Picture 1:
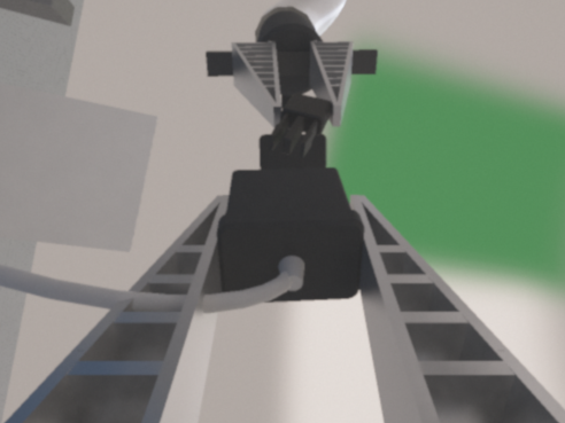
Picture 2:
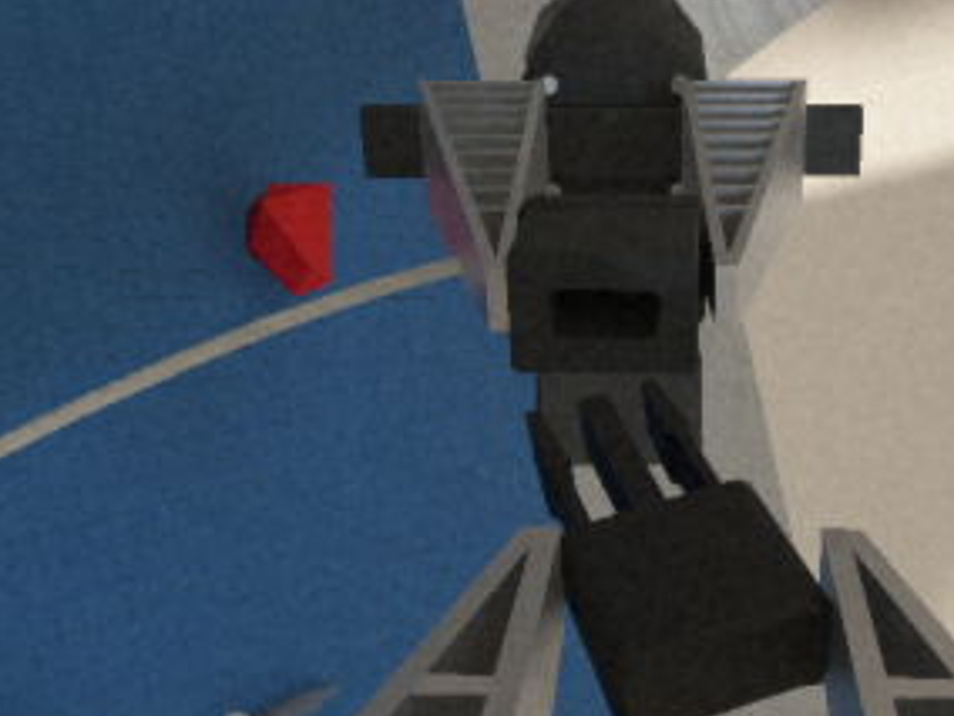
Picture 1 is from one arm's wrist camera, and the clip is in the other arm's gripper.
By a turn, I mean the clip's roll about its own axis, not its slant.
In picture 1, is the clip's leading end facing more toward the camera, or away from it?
Toward
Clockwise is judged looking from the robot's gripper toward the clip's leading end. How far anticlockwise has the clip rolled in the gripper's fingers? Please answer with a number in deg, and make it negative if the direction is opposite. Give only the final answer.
6
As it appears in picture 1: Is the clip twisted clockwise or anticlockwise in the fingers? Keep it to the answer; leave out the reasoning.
Clockwise
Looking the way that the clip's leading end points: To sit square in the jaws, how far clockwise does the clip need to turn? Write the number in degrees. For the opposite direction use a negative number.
6
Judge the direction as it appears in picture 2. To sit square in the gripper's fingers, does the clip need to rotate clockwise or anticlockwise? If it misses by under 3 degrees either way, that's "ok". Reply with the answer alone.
Clockwise
